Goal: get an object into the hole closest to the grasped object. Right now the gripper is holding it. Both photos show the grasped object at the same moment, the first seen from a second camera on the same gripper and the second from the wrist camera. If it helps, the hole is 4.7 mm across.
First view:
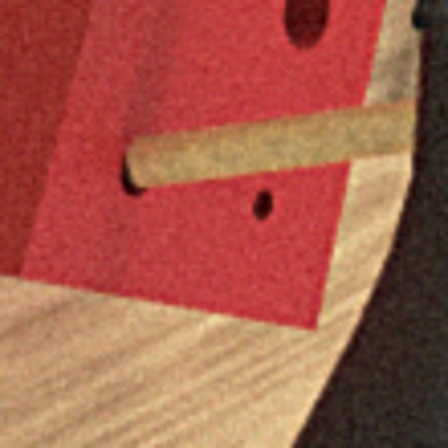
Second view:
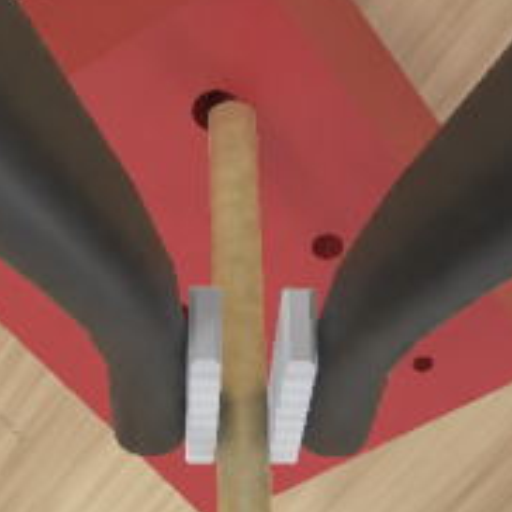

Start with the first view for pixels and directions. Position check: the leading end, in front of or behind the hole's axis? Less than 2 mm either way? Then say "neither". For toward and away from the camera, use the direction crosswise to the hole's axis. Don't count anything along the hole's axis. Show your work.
The first view: leading end at (136, 162), hole at (138, 170)
The second view: leading end at (231, 112), hole at (216, 111)
Let g be the gap along the axis, d the offset away from the first view's camera, and s the offset downward in the first view
s ≈ -0.7 mm
In the first view it looks -0.3 mm out along the axis: 0.77 g + 0.64 d = -0.3
In the second view it looks 1.4 mm across the axis (right is positive): -0.78 d - 0.62 s = 1.4
Solving: g = 0.6 mm, d = -1.2 mm
Answer: neither
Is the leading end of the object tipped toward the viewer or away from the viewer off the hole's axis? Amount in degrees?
toward, 11°
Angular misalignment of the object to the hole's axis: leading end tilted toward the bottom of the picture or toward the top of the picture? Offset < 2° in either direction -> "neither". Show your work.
Leading end at (136, 162)
20 mm back along its center line: (347, 134)
If it were straight, that would be at (322, 187)
The difference has a component of 57.1 px toward the top of the picture
At about 12.14 px/mm, that's 57.1 / 12.14 = 4.7 mm
Its rear end leans asin(4.7 / 20) = 14° that way, so its leading end points toward the bottom of the picture
Answer: down
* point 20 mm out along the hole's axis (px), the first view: (323, 196)
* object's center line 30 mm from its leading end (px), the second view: (241, 393)
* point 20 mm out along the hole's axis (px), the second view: (219, 244)
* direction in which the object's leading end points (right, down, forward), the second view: [-0.04, -0.90, 0.44]
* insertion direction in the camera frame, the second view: [-0.04, -0.73, 0.69]
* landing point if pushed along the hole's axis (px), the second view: (231, 108)
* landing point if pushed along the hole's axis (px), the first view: (130, 162)
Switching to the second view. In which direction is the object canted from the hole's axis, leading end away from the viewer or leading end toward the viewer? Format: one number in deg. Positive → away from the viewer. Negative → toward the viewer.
-17
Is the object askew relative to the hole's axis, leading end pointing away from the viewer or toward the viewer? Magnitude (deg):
toward, 17°
